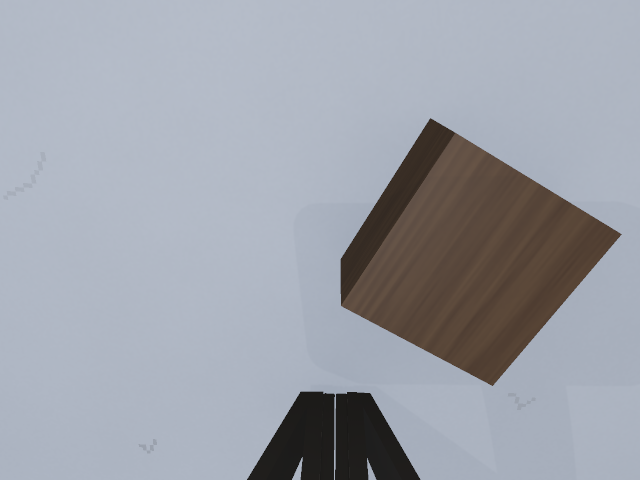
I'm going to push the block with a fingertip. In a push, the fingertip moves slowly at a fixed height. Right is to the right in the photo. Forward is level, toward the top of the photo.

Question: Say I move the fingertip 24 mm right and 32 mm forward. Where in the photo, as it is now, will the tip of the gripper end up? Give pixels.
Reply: (486, 251)

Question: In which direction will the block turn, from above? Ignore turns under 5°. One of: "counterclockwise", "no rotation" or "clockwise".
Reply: counterclockwise
